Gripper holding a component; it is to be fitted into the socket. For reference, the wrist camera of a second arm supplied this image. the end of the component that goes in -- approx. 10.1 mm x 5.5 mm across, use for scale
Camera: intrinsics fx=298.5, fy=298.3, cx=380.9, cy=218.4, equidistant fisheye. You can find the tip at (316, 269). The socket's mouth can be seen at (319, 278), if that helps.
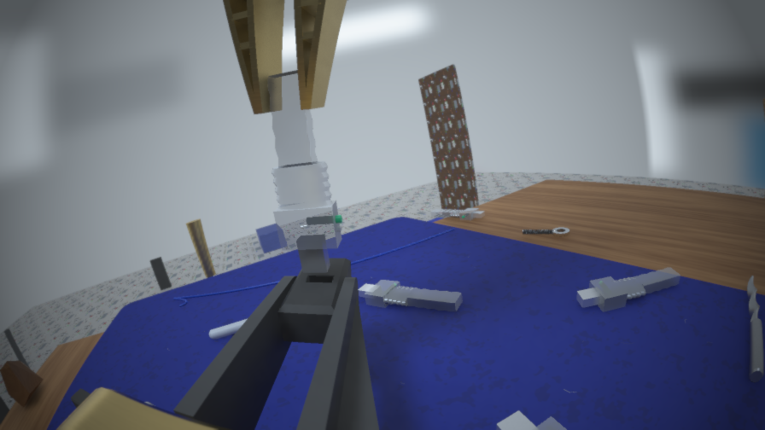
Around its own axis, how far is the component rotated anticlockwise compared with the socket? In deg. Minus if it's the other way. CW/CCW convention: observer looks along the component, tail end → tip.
-3
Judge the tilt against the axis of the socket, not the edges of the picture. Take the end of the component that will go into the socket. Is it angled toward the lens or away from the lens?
Away from the lens
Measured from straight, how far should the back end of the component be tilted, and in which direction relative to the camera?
2°, away from the camera
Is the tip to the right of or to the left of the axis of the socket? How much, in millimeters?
left, 0.9 mm
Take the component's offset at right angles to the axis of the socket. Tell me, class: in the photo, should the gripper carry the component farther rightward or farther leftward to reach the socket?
It should carry it farther rightward.
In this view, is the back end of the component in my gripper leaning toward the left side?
Yes
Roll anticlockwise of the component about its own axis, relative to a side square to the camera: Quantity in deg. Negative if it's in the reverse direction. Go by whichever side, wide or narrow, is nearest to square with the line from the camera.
-20
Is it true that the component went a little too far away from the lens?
No
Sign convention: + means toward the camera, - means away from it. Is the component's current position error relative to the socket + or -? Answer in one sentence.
The error is +.
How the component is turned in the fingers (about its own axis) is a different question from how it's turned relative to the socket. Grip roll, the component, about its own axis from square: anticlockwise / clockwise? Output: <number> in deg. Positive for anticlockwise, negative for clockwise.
0
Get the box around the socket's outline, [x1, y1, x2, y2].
[305, 274, 333, 282]
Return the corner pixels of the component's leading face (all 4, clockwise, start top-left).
(307, 266), (329, 266), (326, 272), (303, 273)
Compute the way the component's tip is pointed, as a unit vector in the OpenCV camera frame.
[0.09, 0.94, 0.33]
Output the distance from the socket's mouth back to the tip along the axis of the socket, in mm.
5.3 mm
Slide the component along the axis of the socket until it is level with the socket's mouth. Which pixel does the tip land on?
(318, 281)
